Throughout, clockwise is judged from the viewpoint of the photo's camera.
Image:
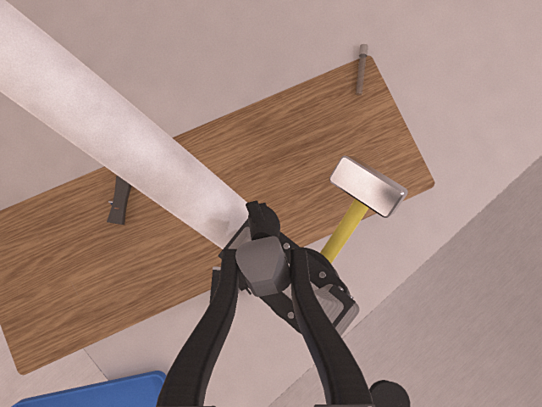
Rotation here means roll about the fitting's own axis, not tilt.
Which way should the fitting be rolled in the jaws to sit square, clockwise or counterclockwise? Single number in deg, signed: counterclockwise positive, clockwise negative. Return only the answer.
-16

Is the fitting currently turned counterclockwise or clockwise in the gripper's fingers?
Counterclockwise
